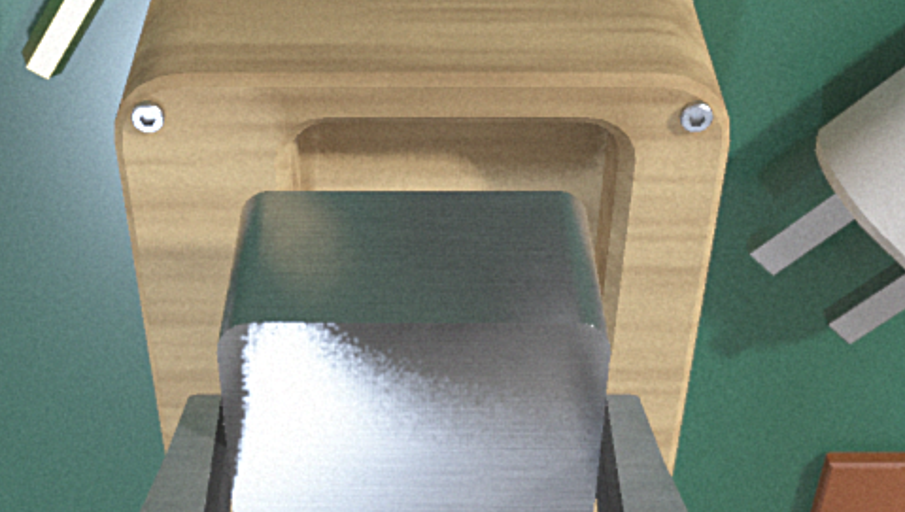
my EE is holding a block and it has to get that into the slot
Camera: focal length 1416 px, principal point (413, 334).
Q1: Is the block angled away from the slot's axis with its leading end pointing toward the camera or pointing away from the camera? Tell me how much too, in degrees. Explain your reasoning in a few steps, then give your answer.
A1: If it were straight, the block would be seen about 41° from end-on
It's seen about 37° from end-on
Its rear end leans 41 - 37 = 4° toward the camera, so its leading end points away from the camera
Answer: Away, 4°

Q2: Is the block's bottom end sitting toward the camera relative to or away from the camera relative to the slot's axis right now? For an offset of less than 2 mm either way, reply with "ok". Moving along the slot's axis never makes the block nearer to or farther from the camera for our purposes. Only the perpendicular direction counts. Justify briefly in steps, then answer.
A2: Leading end at (413, 329), slot at (452, 263)
Gap along the axis ≈ 21.3 mm
Pushed straight in, it lands at (413, 231)
Its miss has a component of 32.1 px toward the camera
Scale that way ≈ 5.56 px/mm
Offset = 32.1 / 5.56 = 5.8 mm
Answer: Toward
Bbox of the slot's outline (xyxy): [287, 130, 624, 378]
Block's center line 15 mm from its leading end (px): (413, 404)
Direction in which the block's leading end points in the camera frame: [0.00, -0.61, 0.79]
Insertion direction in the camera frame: [0.00, -0.65, 0.76]
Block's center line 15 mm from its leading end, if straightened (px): (413, 409)
